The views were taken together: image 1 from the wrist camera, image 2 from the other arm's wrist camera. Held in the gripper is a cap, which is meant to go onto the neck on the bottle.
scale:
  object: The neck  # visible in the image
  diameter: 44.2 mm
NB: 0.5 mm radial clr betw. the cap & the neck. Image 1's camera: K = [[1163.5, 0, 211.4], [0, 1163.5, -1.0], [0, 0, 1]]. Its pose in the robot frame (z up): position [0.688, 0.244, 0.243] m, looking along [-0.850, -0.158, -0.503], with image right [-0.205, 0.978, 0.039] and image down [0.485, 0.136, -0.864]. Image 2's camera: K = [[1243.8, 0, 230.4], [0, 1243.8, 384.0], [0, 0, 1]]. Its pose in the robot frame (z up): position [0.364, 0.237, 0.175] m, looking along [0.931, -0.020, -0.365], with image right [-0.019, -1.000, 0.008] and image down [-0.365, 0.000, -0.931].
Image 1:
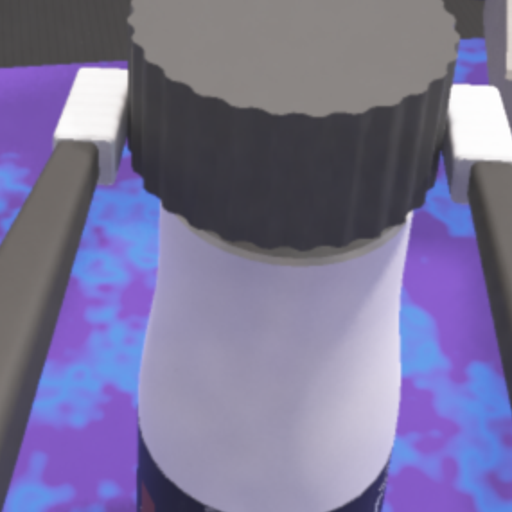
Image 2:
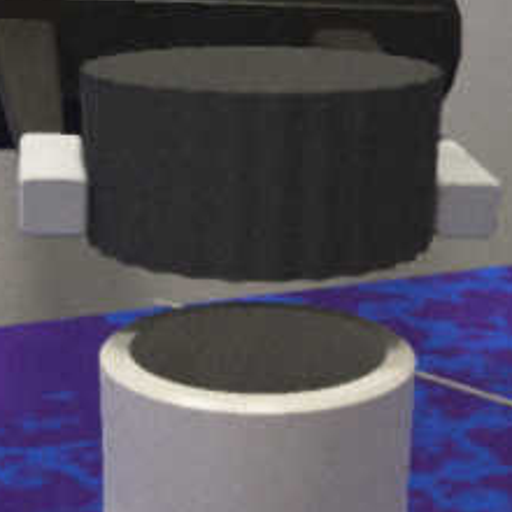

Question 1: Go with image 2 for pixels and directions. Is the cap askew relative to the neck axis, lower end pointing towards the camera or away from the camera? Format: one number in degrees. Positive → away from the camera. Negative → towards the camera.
0
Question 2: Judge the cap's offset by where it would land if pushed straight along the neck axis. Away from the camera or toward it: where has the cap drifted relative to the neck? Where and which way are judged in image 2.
Away from it
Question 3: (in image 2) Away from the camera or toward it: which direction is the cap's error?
Away from the camera.
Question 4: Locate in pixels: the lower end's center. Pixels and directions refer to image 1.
(282, 144)
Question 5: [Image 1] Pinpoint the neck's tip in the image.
(287, 173)
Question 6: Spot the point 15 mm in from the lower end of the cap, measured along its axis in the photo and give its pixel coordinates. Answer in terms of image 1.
(289, 66)
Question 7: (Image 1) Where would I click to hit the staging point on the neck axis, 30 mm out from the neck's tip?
(301, 26)
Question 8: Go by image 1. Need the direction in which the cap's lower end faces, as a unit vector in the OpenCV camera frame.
[-0.04, 0.86, 0.50]
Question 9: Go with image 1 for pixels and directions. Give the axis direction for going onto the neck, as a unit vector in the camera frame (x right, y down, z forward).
[-0.04, 0.86, 0.50]
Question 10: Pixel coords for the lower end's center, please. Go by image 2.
(258, 233)
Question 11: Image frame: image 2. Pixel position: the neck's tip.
(257, 346)
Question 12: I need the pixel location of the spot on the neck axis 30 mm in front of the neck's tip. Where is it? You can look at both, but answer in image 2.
(261, 132)
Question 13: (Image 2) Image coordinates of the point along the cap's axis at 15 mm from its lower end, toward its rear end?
(260, 128)
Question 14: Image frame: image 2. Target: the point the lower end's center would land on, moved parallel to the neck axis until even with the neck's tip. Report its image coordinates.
(257, 323)
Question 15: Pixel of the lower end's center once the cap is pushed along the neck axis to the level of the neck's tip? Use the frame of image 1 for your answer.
(276, 210)
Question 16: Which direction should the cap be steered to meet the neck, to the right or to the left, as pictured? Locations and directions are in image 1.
It should be steered to the right.
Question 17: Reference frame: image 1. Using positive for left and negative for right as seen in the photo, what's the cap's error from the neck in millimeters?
+1.3 mm
